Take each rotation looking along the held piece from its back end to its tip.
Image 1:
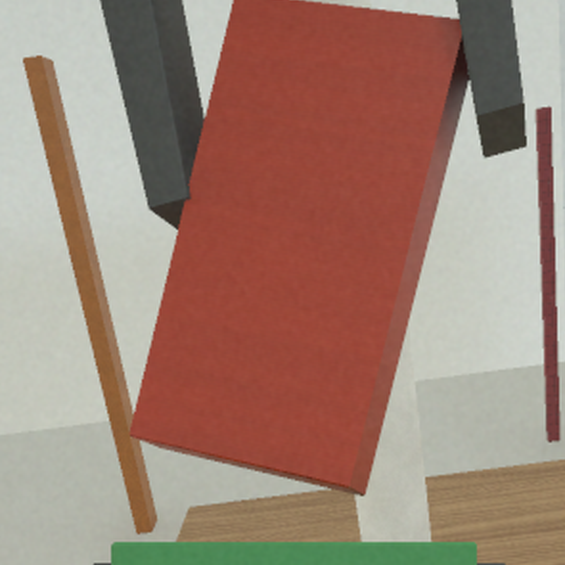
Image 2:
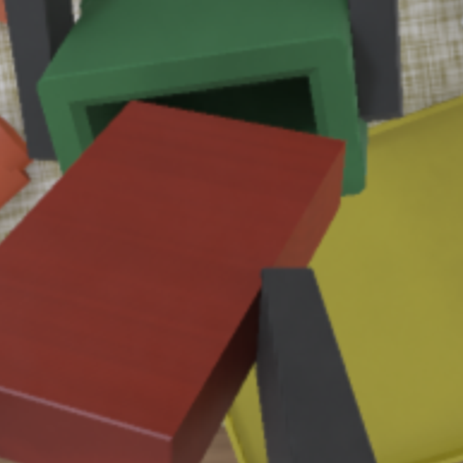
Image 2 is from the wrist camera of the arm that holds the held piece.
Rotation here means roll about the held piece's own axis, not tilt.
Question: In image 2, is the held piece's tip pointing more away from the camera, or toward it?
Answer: away
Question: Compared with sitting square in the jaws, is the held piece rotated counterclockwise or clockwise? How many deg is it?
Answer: 1 degree counterclockwise
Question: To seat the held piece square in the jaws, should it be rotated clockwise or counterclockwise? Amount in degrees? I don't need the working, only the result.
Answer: 1 degree clockwise
